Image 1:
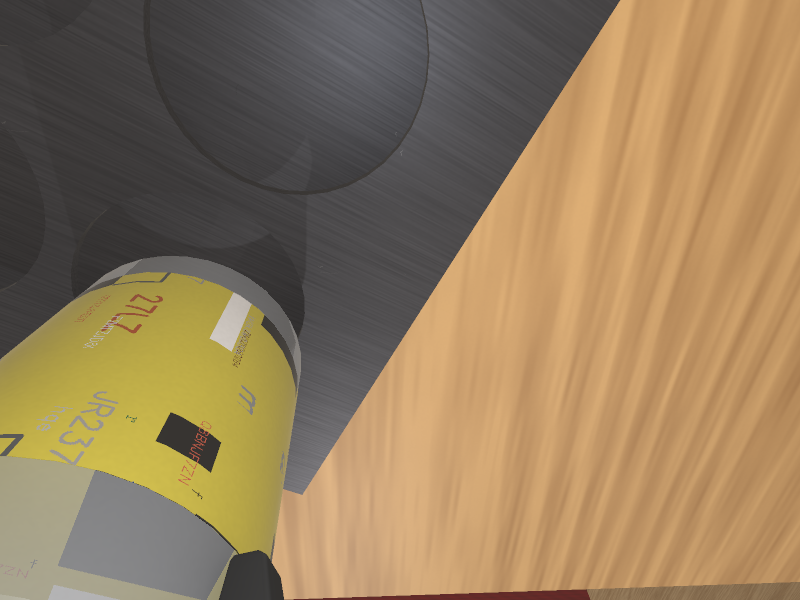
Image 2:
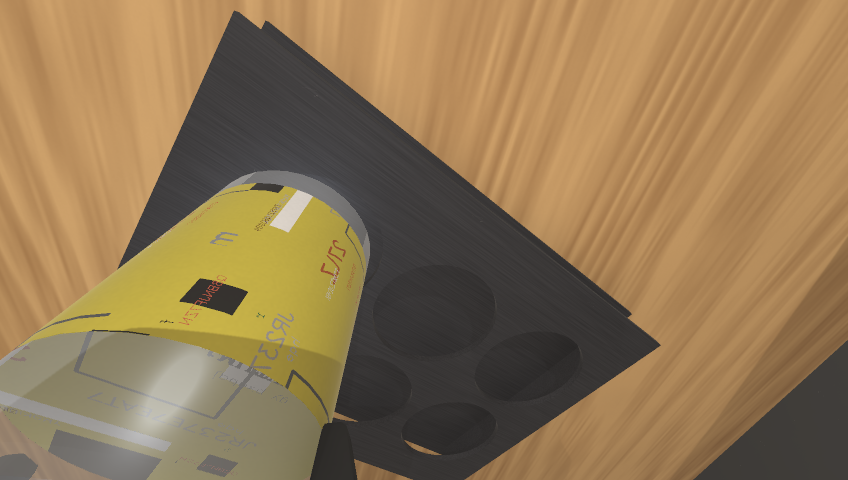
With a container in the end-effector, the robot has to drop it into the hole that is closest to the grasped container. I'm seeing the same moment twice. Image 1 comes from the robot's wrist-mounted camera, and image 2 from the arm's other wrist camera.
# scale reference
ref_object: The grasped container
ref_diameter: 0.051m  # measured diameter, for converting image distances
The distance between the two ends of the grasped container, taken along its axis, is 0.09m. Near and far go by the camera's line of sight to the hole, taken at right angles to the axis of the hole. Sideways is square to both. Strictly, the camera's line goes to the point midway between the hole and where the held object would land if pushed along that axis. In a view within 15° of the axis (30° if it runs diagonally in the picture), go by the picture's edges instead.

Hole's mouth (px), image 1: x=191, y=302
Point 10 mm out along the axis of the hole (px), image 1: x=178, y=322
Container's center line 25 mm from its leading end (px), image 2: x=263, y=291
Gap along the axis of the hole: 12 mm
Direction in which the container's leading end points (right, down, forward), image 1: [-0.10, -0.41, 0.91]
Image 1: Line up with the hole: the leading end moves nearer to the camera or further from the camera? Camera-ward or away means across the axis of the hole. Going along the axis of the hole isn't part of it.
Nearer
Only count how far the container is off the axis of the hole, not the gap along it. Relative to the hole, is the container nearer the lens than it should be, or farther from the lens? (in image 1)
Farther
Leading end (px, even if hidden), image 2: x=294, y=241
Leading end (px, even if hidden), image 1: x=191, y=356
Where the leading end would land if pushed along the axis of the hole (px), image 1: x=206, y=328
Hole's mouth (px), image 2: x=309, y=244
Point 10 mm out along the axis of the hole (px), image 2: x=302, y=258
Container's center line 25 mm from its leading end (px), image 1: x=153, y=424
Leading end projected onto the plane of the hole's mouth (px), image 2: x=304, y=225
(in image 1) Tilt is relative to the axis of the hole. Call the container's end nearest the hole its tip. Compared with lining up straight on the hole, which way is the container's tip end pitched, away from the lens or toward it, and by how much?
Away from the lens, 5°
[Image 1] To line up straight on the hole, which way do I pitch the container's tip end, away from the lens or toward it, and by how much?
Toward the lens, 5°
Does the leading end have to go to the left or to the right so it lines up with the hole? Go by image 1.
Left
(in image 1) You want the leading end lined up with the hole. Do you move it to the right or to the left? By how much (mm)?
6 mm left
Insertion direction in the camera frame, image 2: [-0.06, -0.47, 0.88]
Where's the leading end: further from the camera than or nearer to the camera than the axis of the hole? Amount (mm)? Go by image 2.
6 mm nearer
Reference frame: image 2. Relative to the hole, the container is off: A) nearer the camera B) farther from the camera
A
